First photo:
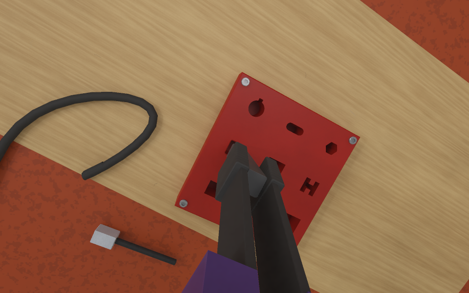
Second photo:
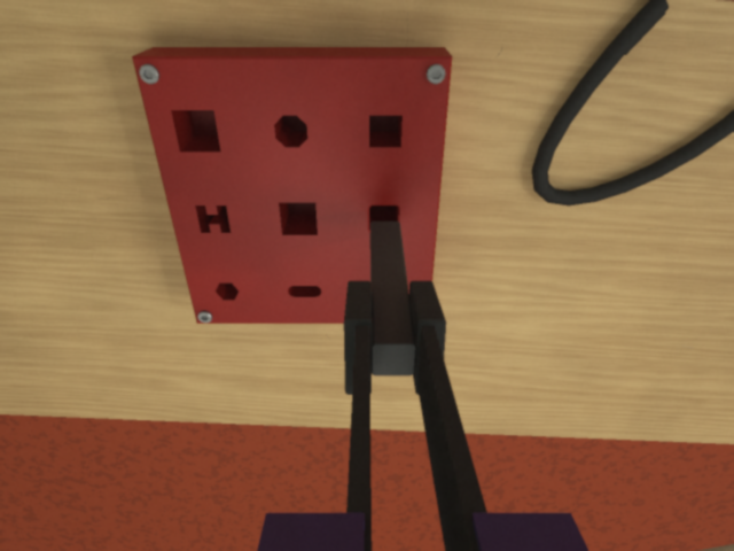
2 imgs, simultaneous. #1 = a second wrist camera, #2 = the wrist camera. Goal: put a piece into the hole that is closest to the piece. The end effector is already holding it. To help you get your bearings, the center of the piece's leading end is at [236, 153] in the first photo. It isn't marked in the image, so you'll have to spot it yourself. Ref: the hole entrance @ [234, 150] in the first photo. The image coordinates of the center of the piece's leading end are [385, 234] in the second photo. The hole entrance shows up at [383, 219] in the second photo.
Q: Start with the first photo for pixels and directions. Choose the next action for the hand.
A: It's lined up and straight, so push it straight in.
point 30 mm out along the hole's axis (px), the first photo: [239, 158]
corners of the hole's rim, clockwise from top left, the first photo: [231, 140], [244, 146], [238, 159], [224, 153]
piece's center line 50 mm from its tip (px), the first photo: [245, 171]
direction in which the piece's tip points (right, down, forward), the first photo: [-0.10, -0.18, 0.98]
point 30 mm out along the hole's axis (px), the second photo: [386, 256]
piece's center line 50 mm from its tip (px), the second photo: [390, 312]
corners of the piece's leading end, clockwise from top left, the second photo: [370, 221], [400, 221], [399, 247], [370, 247]
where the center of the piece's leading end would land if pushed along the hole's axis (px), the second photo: [384, 219]
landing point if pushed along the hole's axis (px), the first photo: [234, 150]
